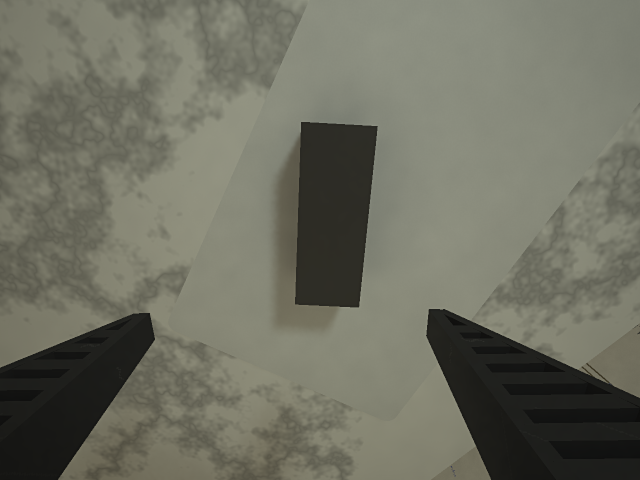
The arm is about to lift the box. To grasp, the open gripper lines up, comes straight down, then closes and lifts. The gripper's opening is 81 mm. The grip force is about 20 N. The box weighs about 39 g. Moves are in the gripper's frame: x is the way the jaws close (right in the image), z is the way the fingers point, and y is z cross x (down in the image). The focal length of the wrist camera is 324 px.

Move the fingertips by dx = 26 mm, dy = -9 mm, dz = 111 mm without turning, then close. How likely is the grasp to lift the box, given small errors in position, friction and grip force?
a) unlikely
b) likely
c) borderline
b

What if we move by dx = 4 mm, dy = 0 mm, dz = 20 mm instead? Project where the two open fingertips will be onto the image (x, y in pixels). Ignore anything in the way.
(191, 294) and (420, 291)

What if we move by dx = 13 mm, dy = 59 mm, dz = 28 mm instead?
(238, 407) and (424, 405)
